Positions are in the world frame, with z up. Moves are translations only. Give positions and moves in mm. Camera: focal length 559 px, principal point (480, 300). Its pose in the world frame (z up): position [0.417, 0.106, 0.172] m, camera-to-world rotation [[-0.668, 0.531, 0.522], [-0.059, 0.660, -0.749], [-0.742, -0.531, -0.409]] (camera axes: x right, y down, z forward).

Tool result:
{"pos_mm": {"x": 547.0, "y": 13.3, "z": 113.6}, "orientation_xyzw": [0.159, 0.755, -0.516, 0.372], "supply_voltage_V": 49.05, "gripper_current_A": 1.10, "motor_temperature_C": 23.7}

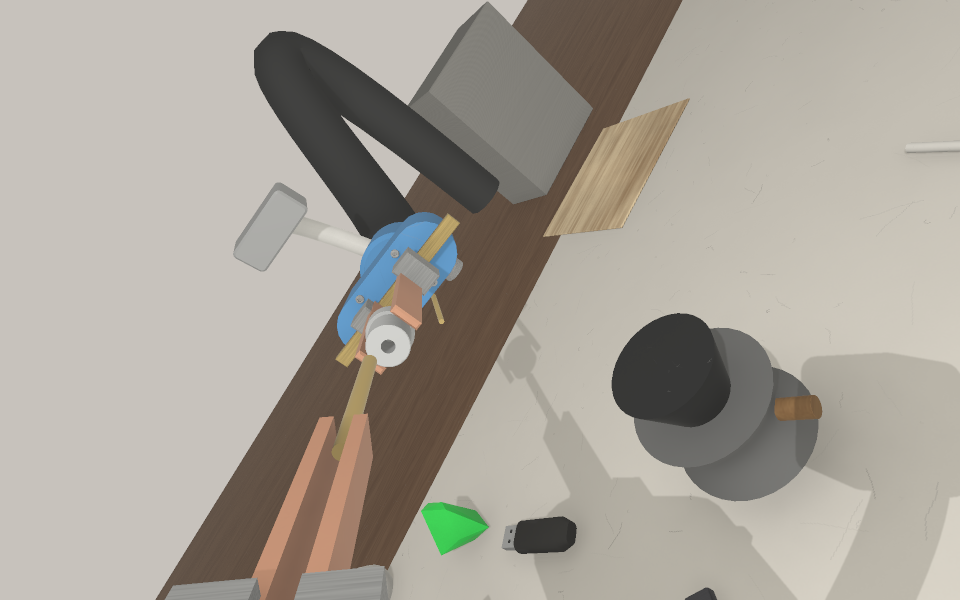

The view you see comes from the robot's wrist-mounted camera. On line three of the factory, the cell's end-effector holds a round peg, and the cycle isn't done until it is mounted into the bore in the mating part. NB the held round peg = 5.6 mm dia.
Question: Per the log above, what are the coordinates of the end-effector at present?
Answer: {"x": 547.0, "y": 13.3, "z": 113.6}
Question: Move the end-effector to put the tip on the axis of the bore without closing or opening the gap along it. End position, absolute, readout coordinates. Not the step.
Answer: {"x": 544.7, "y": 13.3, "z": 108.1}
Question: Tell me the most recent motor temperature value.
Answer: 23.7 C
